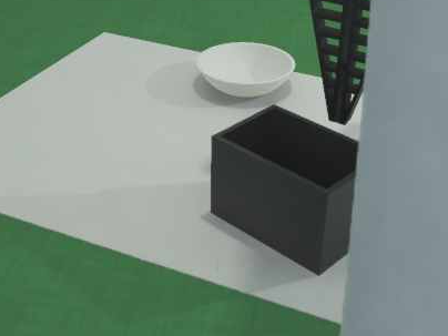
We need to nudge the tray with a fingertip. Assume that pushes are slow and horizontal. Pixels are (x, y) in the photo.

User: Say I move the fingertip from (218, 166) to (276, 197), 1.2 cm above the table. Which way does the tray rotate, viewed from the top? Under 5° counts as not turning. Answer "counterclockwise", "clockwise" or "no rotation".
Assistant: no rotation
